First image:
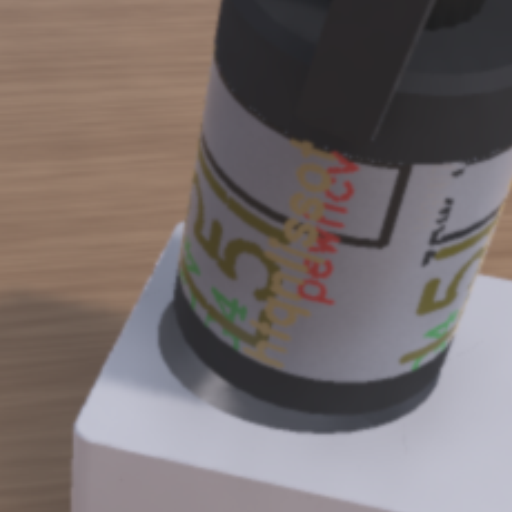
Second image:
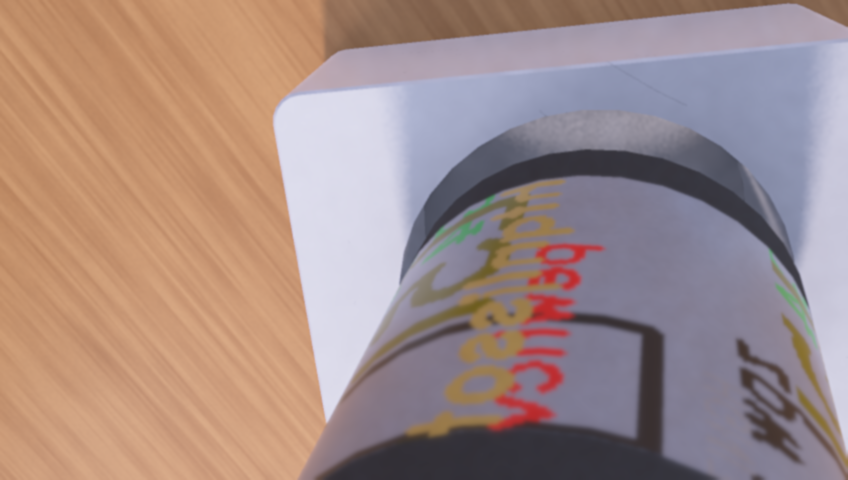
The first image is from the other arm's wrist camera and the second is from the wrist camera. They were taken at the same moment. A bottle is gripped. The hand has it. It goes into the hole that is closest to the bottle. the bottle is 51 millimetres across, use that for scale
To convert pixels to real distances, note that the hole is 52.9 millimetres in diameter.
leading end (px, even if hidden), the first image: (309, 319)
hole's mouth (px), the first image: (298, 343)
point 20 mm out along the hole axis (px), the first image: (313, 251)
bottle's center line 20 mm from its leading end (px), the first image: (331, 236)
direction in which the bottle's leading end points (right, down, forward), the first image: [-0.10, 0.69, 0.72]
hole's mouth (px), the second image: (592, 301)
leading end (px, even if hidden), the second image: (598, 326)
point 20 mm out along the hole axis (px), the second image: (602, 373)
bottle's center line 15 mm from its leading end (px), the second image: (589, 393)
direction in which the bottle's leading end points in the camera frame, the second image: [0.24, -0.44, 0.87]
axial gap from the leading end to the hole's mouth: 5.3 mm
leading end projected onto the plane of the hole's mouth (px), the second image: (596, 309)
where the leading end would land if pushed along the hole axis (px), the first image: (305, 343)

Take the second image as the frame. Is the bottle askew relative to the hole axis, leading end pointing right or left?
right

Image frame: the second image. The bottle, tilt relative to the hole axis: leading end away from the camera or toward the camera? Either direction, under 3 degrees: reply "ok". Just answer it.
toward

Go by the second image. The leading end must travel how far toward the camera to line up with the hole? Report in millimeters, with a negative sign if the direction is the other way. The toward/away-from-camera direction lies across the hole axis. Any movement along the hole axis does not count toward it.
1.3
